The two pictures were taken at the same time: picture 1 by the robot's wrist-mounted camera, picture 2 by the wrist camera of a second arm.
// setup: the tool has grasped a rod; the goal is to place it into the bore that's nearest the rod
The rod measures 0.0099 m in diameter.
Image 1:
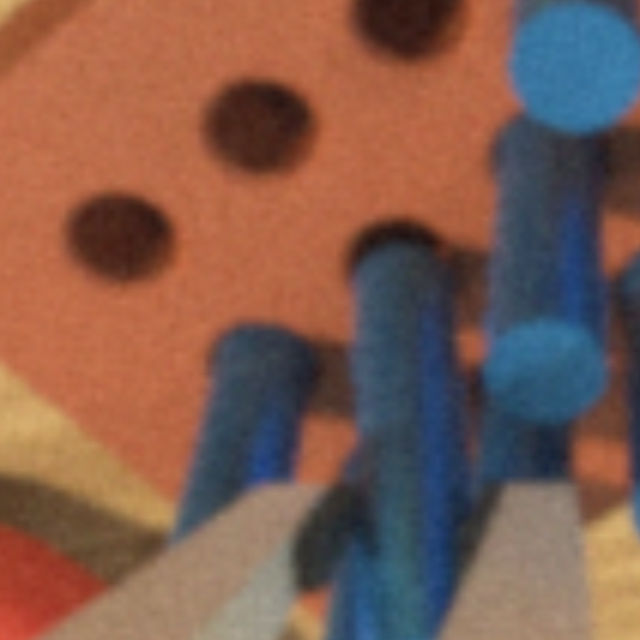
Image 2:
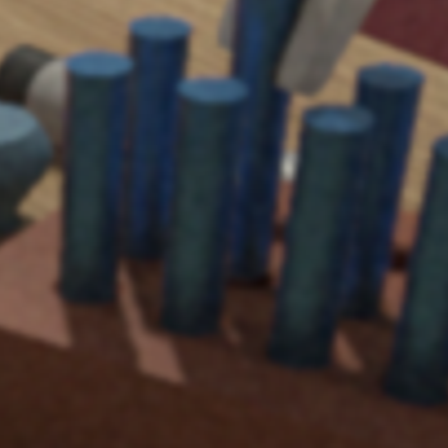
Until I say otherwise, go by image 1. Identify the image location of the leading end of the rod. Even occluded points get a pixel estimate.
[404, 287]
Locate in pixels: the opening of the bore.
[402, 268]
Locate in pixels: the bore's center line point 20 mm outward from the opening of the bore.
[387, 381]
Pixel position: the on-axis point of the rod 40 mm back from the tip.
[418, 562]
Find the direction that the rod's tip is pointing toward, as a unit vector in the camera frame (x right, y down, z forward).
[-0.14, -0.66, 0.74]
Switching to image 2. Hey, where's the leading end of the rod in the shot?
[241, 262]
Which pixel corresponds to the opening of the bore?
[244, 272]
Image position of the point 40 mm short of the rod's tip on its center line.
[267, 21]
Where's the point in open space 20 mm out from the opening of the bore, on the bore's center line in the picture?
[258, 155]
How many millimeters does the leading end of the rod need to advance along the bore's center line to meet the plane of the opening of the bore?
2.1 mm
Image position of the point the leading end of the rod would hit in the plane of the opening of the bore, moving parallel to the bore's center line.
[239, 274]
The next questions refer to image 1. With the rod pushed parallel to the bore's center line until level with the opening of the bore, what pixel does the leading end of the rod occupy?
[406, 276]
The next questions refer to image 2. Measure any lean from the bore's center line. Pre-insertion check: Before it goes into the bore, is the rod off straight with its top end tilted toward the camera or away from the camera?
Its top end is tilted 6° toward the camera.
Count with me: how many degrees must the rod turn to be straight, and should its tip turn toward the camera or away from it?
6 degrees, toward the camera.
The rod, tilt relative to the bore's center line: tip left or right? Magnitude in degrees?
right, 1°
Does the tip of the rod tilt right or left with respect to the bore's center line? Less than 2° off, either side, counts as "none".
none
